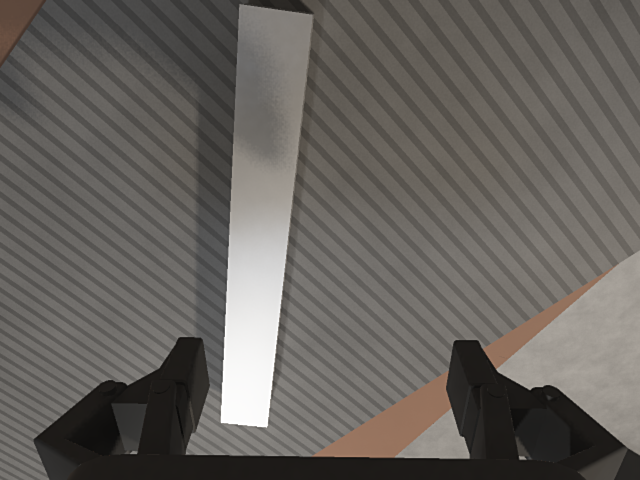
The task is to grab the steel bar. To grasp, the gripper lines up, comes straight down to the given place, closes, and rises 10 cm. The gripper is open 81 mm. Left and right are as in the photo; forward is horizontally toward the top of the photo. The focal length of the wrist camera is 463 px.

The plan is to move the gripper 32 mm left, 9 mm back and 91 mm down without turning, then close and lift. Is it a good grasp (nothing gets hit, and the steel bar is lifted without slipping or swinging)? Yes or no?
Yes

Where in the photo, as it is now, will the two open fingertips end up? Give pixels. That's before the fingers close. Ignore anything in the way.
(188, 253) and (344, 254)

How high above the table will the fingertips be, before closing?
6 mm

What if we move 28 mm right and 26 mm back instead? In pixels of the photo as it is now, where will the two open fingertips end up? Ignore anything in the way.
(292, 419) and (518, 422)

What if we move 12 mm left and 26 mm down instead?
(193, 315) and (403, 317)

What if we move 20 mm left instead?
(147, 361) and (388, 364)

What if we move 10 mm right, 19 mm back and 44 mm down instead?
(257, 324) and (442, 326)
